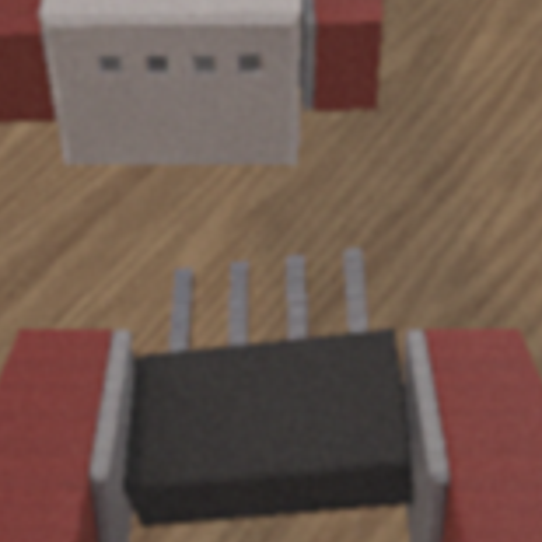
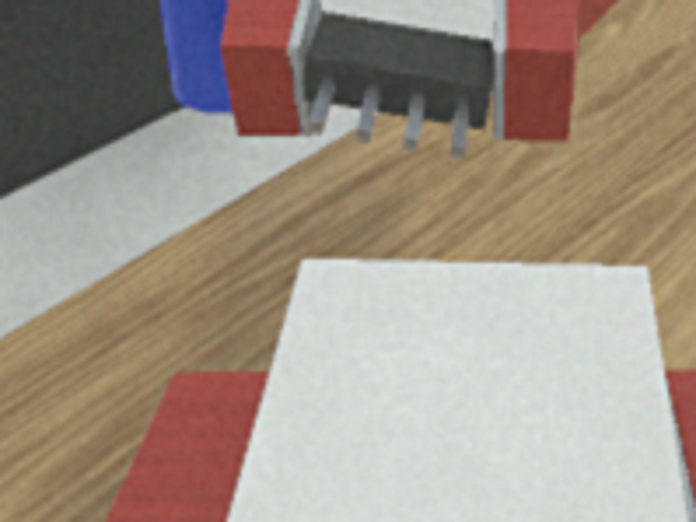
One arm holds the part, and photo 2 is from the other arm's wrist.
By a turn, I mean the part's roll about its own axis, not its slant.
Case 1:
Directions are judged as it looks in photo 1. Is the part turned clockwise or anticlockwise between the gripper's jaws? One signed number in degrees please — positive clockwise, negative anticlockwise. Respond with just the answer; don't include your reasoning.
-10
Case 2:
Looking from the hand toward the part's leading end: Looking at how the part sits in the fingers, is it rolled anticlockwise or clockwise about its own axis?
Anticlockwise
